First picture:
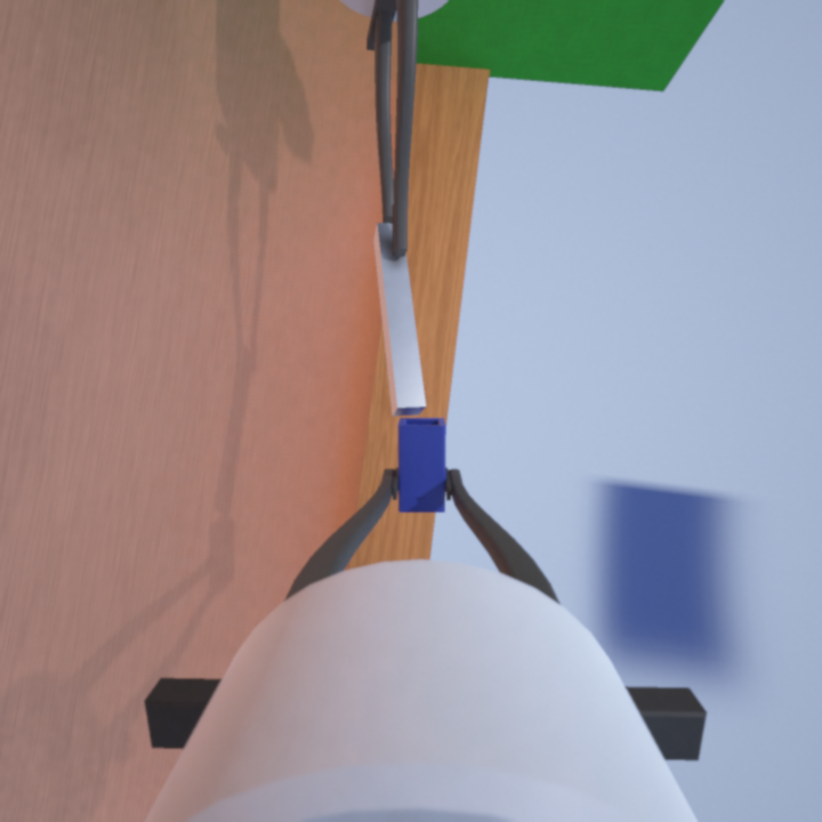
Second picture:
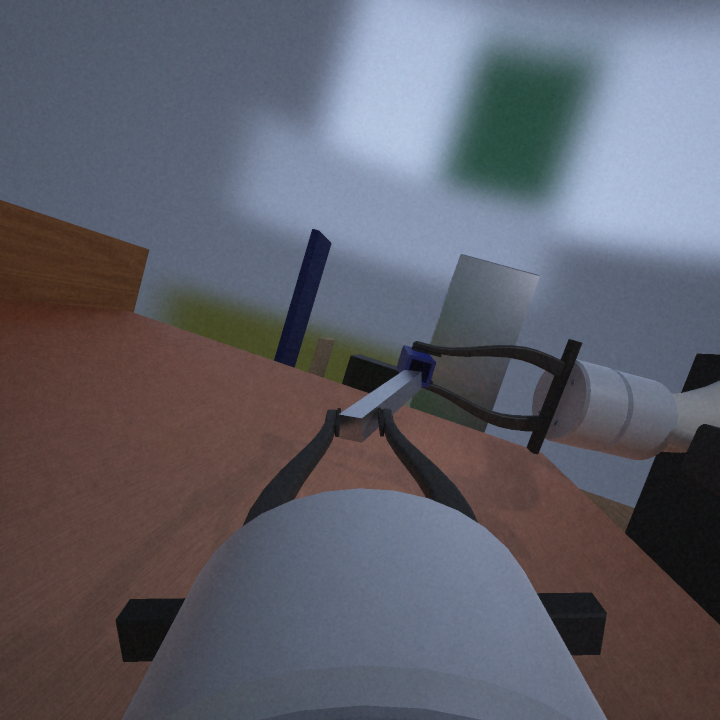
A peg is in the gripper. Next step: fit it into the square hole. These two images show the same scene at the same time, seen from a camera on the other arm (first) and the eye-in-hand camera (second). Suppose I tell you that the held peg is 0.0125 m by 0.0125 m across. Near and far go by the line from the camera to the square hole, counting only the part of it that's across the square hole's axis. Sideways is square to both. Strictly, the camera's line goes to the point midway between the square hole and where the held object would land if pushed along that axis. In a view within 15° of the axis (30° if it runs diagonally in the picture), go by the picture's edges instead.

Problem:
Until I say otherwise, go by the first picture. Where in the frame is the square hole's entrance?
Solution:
(421, 421)
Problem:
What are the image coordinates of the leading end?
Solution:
(408, 411)
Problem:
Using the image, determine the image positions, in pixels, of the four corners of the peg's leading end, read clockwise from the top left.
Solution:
(397, 407), (425, 406), (419, 415), (392, 416)
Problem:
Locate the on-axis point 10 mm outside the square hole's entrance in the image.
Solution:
(422, 398)
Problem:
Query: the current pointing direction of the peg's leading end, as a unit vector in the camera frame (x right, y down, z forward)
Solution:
[0.11, 0.95, -0.29]
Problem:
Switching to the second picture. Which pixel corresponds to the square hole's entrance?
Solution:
(418, 371)
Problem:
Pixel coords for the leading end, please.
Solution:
(412, 379)
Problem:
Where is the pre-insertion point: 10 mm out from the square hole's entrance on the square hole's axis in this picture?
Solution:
(421, 375)
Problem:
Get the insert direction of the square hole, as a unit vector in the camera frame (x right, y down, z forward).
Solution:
[-0.01, -0.22, 0.98]
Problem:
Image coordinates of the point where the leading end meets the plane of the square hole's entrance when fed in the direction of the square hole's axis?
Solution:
(412, 377)
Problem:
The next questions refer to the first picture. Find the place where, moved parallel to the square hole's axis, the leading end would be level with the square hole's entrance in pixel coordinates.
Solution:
(408, 420)
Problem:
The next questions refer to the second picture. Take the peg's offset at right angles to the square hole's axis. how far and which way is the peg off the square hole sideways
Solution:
6 mm left
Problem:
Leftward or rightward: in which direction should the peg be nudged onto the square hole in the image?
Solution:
Rightward
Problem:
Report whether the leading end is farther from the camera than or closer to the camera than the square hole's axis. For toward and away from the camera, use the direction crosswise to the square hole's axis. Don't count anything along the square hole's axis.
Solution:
Farther
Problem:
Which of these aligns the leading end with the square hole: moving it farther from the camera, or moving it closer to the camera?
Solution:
Closer
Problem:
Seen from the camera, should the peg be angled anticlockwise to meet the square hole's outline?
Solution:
No
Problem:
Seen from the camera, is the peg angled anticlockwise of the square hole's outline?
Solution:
Yes
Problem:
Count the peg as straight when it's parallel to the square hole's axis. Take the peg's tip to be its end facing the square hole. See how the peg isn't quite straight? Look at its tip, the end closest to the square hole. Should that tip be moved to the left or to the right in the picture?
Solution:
Left
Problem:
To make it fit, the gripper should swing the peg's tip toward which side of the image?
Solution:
Left
